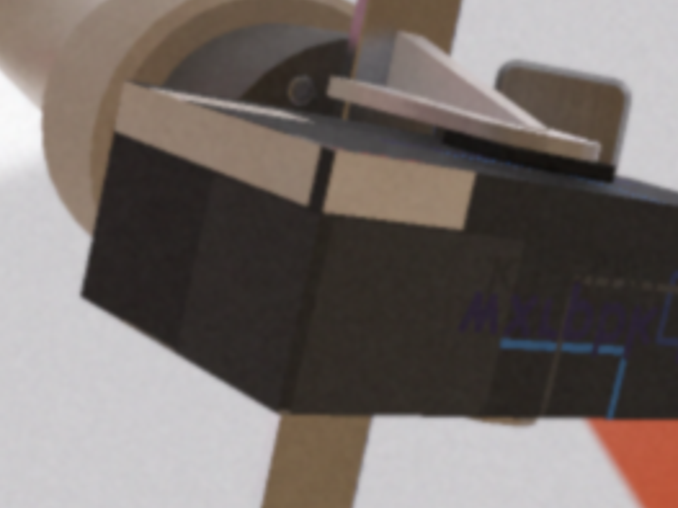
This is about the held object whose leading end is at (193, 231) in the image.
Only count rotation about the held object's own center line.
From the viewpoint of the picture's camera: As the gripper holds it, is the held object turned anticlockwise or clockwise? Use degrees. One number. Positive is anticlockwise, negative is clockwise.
-1

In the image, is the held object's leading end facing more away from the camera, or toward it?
toward

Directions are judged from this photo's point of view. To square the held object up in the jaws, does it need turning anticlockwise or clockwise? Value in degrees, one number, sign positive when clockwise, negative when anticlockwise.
-1
